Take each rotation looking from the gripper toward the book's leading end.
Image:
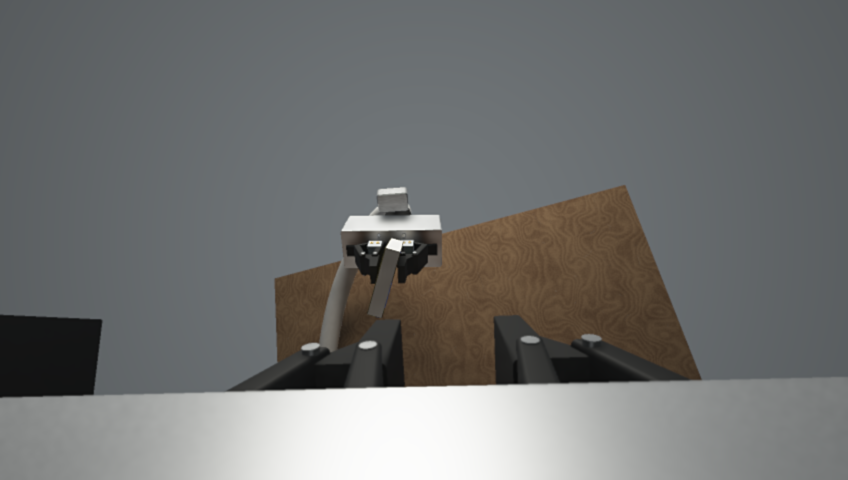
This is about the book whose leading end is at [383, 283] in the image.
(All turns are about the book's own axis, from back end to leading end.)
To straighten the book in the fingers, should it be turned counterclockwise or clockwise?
Clockwise
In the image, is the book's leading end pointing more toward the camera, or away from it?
Toward
